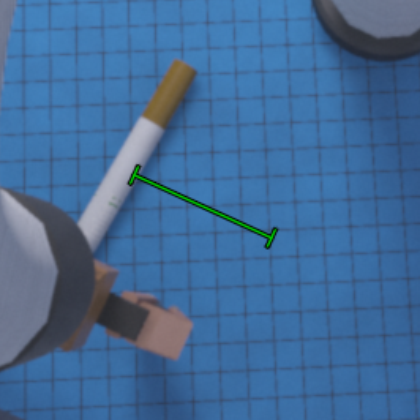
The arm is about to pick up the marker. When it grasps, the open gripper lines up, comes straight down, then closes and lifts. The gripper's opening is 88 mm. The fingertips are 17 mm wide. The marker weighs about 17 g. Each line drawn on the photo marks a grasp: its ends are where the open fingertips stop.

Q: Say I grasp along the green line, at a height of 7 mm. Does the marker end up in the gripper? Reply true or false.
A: false
